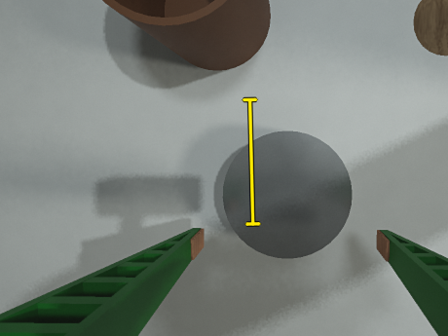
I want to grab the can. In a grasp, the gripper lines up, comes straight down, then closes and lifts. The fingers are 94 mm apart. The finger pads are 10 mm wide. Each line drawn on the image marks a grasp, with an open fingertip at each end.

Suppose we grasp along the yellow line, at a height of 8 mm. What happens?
A finger hits the can on the way in.
